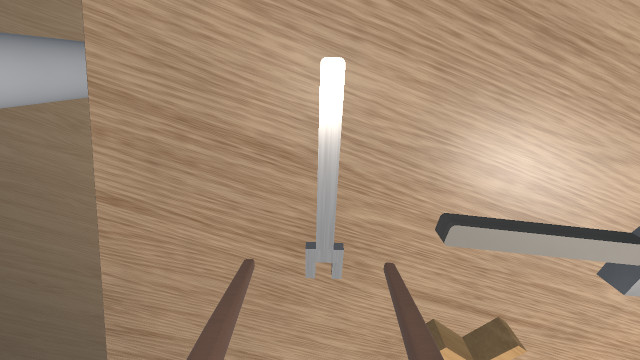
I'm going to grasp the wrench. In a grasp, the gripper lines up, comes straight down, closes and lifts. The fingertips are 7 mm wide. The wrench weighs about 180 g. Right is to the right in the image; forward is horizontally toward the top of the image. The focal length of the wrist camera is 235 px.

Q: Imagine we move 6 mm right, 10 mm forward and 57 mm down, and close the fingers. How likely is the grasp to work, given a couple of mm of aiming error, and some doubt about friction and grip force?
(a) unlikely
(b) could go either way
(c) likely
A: c

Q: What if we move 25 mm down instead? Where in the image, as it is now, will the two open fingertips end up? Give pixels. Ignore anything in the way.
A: (265, 233) and (374, 236)

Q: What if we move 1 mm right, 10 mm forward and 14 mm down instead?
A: (261, 231) and (383, 234)
